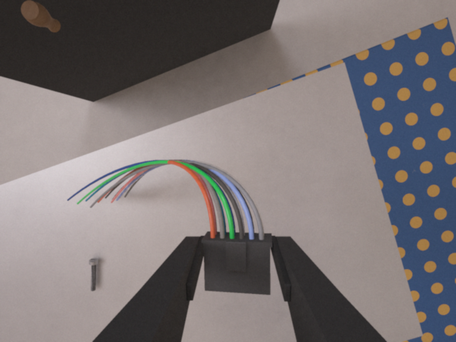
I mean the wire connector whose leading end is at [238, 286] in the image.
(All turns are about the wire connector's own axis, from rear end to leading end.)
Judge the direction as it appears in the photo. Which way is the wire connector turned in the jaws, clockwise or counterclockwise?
Clockwise

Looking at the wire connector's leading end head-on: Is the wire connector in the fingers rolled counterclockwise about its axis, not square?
Yes

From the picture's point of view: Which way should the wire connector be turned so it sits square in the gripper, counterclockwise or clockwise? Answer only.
Counterclockwise
